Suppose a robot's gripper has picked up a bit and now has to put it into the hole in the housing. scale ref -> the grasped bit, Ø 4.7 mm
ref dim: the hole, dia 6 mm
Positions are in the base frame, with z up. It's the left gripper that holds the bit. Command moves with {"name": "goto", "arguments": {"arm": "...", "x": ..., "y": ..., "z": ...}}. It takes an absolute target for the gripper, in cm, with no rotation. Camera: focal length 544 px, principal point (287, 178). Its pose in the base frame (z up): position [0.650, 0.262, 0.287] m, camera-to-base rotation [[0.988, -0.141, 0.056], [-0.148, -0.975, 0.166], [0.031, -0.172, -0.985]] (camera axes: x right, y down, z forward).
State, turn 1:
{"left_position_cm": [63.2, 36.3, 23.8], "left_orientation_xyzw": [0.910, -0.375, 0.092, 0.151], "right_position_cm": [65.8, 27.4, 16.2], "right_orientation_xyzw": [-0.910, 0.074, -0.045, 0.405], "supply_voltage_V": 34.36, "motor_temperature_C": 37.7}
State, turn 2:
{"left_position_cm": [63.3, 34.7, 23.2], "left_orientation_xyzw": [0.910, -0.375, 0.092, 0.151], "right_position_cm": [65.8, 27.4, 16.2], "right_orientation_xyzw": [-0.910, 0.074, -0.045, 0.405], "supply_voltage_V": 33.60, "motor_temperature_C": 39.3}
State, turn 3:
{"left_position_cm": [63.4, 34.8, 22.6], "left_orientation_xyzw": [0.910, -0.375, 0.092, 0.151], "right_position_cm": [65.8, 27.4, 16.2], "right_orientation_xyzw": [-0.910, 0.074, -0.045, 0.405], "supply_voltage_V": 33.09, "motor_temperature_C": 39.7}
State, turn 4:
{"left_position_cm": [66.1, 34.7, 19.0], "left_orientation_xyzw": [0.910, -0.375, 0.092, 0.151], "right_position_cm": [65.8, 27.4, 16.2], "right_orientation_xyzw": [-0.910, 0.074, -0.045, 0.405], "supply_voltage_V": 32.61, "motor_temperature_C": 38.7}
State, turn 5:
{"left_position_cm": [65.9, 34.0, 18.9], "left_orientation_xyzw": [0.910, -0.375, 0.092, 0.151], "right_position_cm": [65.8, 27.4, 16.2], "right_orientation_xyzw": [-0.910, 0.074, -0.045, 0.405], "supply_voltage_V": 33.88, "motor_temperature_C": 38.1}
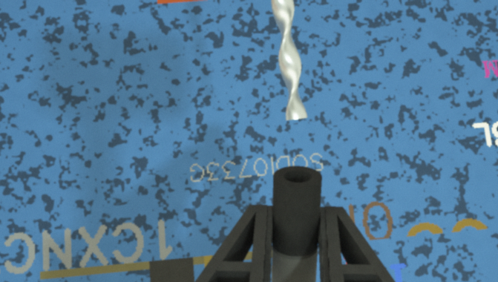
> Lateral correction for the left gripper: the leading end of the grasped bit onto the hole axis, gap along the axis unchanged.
{"name": "goto", "arguments": {"arm": "left", "x": 65.9, "y": 33.8, "z": 19.2}}
